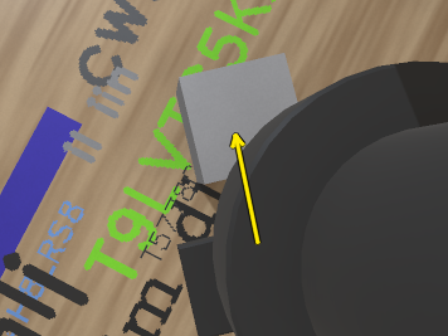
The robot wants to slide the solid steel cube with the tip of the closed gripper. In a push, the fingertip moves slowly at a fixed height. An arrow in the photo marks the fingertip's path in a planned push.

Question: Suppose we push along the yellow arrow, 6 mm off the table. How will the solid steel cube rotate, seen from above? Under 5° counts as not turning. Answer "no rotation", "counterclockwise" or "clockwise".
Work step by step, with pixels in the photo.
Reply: The push goes from (257, 242) to (235, 135).
In the photo, it goes mostly up.
The center of mass is at (237, 122). Projected to the push's height, it's at (232, 125).
The push's line passes through the center of mass.
Pushing up, through the center of mass, slides it with almost no turn.
Answer: no rotation
